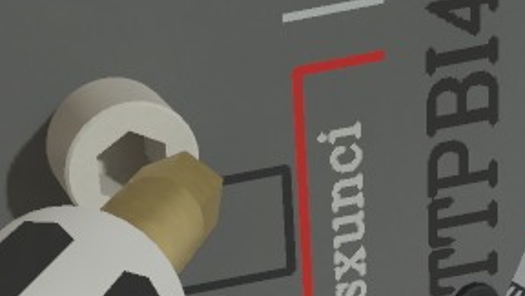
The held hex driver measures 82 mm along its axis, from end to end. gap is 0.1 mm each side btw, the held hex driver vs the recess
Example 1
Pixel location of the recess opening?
[132, 168]
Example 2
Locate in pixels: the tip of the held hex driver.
[181, 193]
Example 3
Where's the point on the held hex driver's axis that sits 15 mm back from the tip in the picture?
[139, 240]
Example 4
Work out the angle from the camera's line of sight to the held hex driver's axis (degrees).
21
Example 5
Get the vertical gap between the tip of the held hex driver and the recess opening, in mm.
26.2
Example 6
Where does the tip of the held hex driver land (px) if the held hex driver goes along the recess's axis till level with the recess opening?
[116, 119]
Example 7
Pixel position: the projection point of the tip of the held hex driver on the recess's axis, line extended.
[199, 249]
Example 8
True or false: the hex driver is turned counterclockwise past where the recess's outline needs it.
False
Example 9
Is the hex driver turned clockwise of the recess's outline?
Yes.
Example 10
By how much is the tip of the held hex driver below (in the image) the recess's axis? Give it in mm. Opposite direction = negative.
-5.7
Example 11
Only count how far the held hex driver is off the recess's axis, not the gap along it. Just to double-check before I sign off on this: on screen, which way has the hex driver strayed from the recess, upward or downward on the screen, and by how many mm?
Upward, 5.7 mm
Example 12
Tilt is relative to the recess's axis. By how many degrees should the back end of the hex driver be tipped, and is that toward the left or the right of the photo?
29°, toward the right.
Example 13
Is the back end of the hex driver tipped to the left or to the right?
left
